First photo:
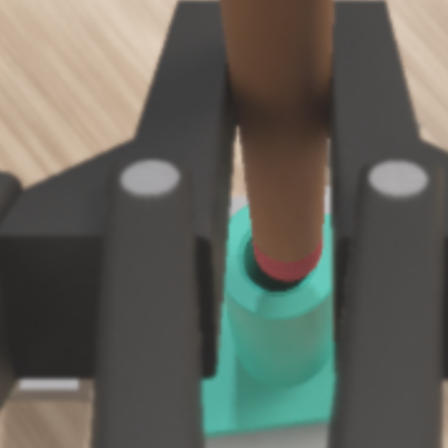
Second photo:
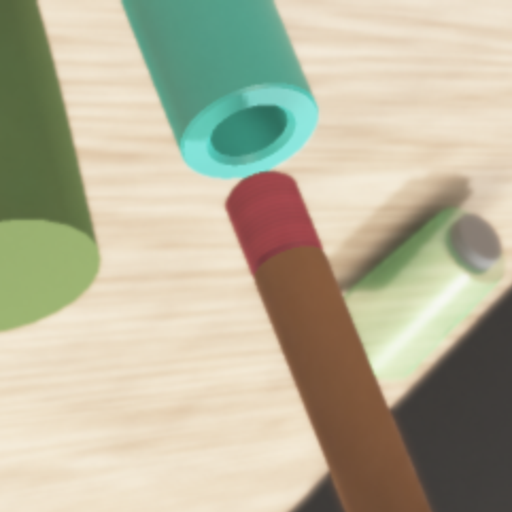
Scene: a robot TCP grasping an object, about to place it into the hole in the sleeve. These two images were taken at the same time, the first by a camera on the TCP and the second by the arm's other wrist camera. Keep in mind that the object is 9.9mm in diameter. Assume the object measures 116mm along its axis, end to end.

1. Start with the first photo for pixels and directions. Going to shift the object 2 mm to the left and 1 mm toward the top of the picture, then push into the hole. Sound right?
Yes. It's already straight, so go ahead.
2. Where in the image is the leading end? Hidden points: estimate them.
(288, 248)
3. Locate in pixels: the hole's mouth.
(277, 256)
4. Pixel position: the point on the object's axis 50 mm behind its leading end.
(283, 135)
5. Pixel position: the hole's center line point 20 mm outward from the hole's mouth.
(275, 220)
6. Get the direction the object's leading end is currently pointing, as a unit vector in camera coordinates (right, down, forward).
[0.01, 0.36, 0.93]
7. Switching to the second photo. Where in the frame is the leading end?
(258, 189)
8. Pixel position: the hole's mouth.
(251, 135)
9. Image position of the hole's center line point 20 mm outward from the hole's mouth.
(306, 271)
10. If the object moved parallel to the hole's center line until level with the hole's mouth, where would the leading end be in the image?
(238, 140)
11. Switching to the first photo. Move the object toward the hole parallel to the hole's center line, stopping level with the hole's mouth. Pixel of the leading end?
(289, 260)
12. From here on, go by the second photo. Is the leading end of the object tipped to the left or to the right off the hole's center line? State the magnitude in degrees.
0°
